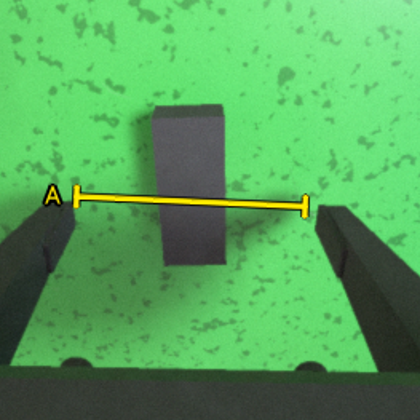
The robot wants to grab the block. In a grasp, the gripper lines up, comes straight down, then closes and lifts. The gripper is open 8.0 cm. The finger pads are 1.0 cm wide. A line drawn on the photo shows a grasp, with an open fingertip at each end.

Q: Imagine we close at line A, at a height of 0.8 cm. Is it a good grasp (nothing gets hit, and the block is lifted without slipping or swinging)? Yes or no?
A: Yes
